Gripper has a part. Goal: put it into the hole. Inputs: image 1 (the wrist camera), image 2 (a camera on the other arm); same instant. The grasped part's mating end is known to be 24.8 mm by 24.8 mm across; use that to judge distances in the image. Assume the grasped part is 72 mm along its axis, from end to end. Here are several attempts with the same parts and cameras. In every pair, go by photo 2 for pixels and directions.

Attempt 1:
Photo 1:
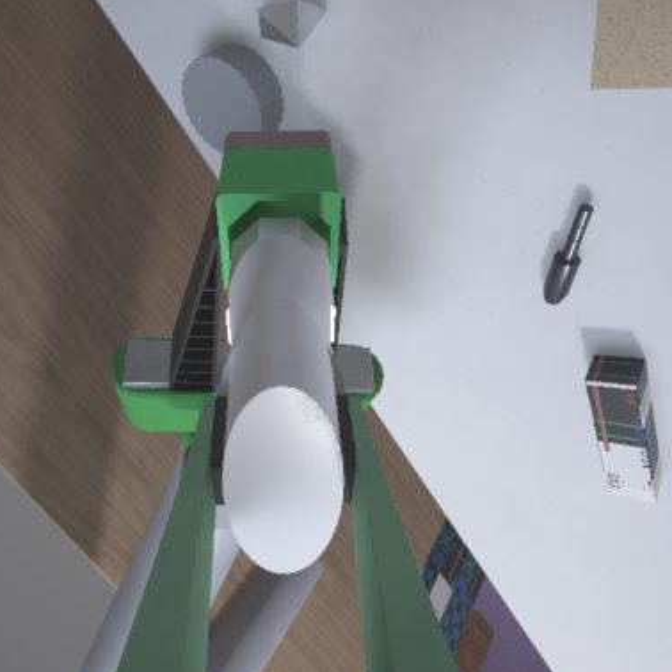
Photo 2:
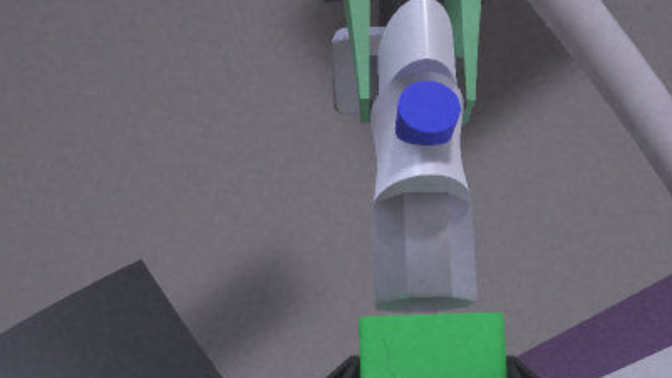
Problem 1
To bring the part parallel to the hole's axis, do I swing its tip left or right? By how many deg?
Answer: 0.0 degrees
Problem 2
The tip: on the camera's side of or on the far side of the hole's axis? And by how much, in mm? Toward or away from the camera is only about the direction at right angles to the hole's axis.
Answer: 0.0 mm

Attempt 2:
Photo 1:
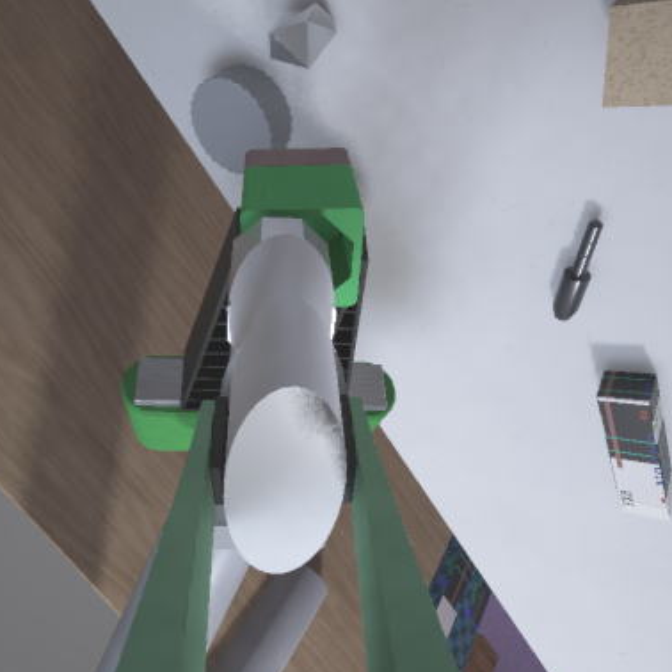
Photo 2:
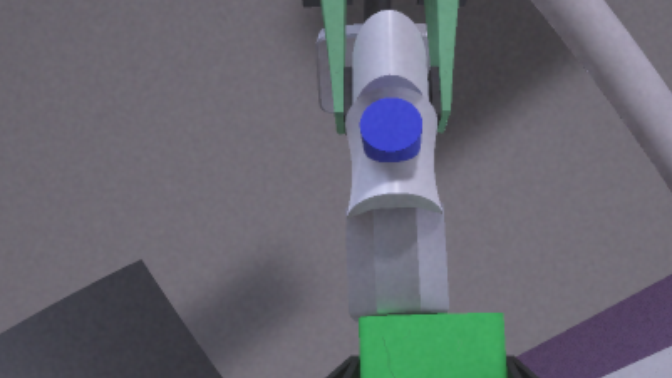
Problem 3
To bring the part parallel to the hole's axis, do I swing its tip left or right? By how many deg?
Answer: left, 0.3 degrees
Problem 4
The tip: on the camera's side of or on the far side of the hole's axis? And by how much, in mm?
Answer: far side, 3.2 mm

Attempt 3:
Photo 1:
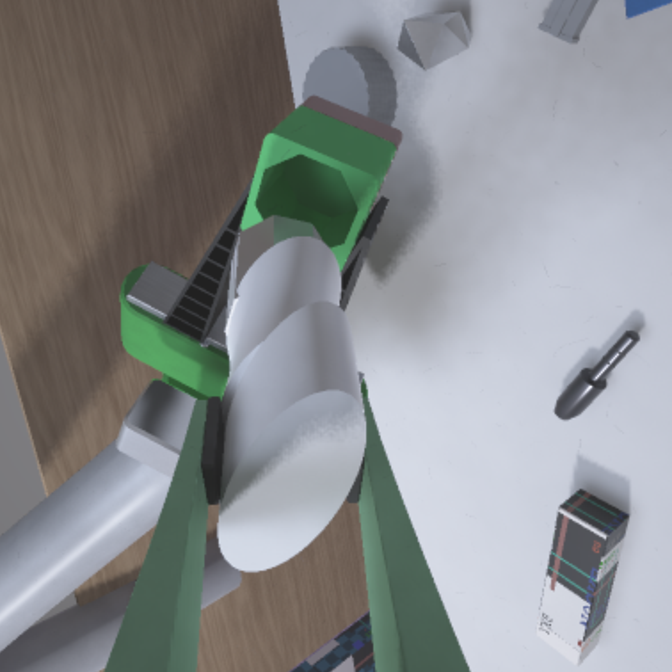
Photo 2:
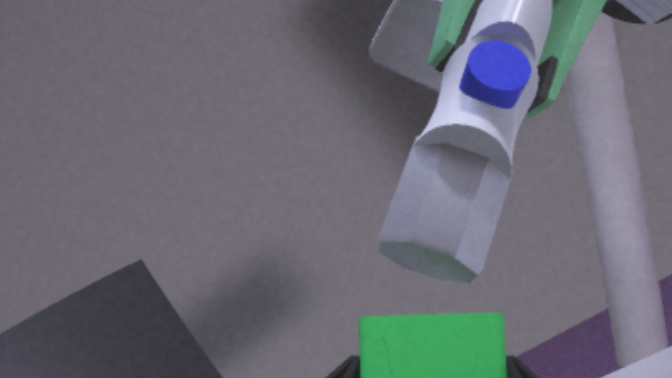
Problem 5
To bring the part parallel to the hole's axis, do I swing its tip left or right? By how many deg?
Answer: right, 20.4 degrees
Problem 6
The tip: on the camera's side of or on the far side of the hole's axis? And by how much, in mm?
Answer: camera's side, 8.9 mm

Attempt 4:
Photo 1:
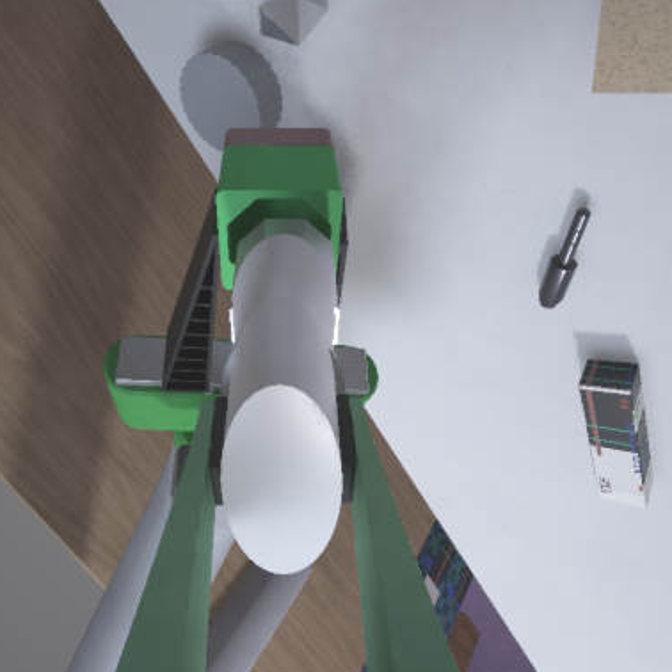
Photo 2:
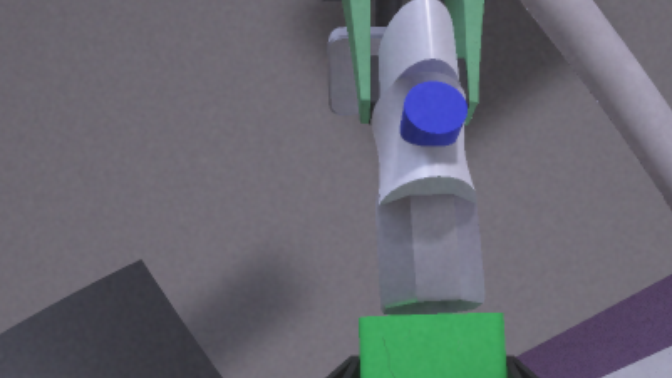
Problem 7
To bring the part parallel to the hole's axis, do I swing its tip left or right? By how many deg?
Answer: left, 1.5 degrees
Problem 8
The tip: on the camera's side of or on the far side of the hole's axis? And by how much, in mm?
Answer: camera's side, 1.5 mm
